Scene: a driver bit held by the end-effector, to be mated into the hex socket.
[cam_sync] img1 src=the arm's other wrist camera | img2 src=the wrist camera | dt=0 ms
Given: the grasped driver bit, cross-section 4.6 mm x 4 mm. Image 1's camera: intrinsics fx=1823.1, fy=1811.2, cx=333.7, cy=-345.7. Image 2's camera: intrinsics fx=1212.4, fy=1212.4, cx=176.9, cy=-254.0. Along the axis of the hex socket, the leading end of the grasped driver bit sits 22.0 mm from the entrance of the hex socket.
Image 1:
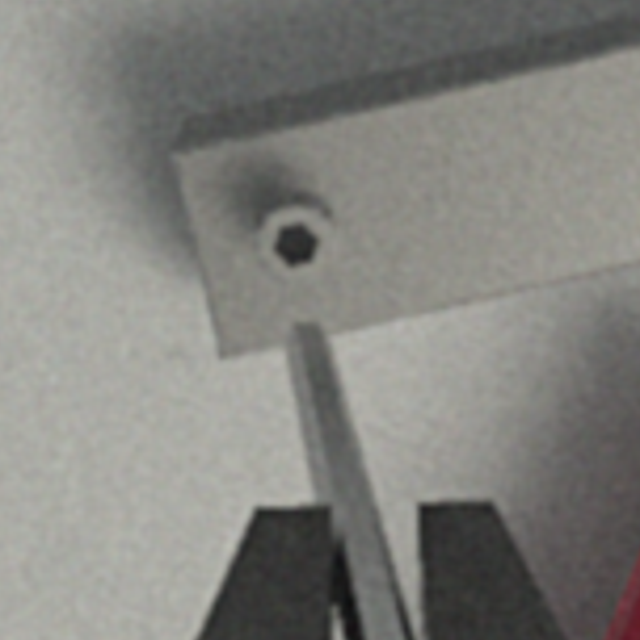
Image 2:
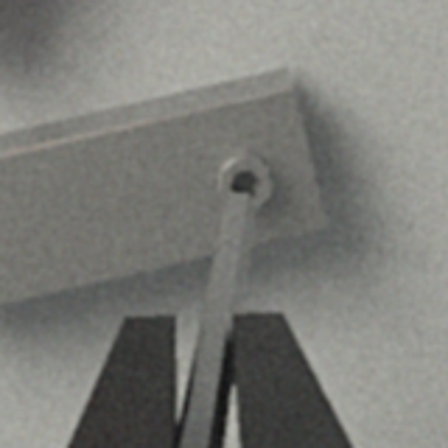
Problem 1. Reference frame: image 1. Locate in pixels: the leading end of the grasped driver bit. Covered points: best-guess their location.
(307, 342)
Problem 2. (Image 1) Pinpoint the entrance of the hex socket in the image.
(295, 244)
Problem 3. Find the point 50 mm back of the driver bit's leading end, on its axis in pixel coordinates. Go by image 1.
(363, 574)
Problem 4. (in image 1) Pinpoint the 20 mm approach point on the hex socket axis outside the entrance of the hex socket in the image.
(291, 305)
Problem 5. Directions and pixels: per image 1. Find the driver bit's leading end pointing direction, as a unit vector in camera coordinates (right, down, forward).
[-0.09, 0.06, 0.99]
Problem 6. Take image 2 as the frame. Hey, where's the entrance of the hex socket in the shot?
(245, 184)
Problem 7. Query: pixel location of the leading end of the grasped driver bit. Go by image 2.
(240, 206)
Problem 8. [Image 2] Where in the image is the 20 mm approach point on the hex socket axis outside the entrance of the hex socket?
(251, 222)
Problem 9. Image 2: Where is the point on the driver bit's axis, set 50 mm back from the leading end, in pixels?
(213, 361)
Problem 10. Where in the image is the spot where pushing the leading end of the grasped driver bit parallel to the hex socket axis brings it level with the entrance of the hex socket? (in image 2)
(235, 166)
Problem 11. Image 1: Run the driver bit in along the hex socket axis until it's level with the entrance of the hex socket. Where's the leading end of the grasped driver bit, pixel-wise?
(310, 271)
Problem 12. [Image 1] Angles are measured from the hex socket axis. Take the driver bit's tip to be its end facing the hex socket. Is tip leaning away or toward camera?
away
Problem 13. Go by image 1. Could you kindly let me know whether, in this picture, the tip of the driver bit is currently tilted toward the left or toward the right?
The tip is tilted toward the left.
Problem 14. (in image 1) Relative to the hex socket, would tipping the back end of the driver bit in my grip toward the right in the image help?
No
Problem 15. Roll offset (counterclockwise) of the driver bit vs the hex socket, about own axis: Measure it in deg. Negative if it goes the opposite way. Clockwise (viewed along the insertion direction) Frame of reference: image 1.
-11
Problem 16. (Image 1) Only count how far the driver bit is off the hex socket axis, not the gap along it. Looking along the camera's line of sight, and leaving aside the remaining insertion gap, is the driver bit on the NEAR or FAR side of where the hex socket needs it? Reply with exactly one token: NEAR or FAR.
FAR
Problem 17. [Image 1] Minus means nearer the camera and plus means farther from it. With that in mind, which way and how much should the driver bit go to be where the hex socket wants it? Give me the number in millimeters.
-2.8 mm
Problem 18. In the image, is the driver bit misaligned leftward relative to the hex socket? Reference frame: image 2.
Yes
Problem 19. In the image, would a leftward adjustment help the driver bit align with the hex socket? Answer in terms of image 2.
No
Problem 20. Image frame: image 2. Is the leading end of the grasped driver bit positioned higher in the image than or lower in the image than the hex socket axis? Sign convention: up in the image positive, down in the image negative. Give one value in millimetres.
2.9
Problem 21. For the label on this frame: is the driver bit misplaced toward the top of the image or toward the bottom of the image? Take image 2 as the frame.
Top
